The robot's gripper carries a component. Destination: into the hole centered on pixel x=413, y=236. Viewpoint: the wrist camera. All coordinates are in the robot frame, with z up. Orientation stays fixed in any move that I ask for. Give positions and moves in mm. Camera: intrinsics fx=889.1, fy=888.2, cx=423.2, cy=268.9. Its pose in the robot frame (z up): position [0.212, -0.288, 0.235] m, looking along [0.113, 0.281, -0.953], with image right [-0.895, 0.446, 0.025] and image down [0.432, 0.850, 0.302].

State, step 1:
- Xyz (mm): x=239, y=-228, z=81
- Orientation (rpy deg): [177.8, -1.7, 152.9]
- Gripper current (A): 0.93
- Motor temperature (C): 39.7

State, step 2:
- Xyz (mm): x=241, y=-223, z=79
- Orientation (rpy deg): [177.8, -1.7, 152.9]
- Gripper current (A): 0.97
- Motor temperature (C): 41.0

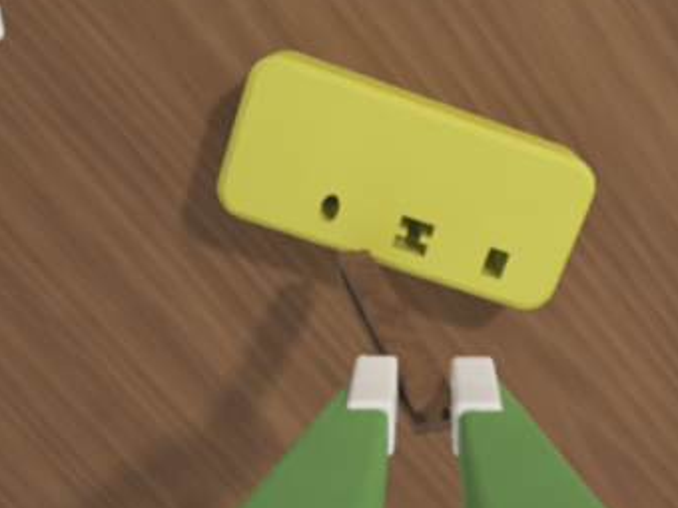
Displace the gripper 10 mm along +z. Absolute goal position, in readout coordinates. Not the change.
x=241, y=-223, z=89

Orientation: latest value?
[177.8, -1.7, 152.9]

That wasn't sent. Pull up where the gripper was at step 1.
x=239, y=-228, z=81

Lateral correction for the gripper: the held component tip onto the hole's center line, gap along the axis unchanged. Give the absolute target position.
x=225, y=-222, z=79
